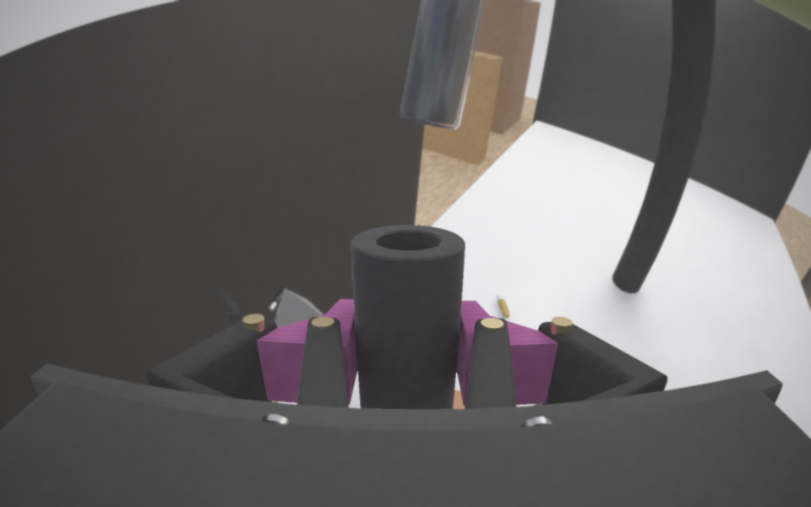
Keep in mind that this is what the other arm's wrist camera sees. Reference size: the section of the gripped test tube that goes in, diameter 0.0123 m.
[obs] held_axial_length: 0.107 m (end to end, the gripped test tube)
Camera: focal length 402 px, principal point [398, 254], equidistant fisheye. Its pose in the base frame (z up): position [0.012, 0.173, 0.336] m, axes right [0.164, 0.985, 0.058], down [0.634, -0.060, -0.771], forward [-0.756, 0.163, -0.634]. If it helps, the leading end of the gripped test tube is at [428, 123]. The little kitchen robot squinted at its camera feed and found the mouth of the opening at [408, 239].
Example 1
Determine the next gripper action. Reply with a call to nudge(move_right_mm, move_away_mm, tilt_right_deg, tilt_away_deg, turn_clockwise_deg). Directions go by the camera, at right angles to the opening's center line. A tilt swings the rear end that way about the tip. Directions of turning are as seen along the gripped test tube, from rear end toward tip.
nudge(-4.0, -2.2, -11, 4, 0)
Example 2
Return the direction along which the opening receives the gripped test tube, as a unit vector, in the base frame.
[0.35, 0.00, -0.94]
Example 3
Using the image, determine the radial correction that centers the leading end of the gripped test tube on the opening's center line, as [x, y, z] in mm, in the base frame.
[1.2, -4.4, 0.4]
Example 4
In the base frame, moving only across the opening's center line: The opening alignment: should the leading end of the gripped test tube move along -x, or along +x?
+x
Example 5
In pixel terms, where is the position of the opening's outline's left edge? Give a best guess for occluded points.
[375, 238]
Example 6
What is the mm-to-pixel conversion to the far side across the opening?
1.4
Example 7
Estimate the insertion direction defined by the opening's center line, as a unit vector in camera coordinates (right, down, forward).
[0.00, 0.94, 0.33]
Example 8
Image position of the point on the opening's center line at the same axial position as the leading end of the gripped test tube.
[408, 123]
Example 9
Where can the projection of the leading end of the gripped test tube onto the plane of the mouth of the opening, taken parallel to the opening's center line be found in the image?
[427, 236]
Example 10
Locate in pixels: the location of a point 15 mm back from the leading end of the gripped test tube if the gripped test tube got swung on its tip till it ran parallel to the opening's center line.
[428, 50]
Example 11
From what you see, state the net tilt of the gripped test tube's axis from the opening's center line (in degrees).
11
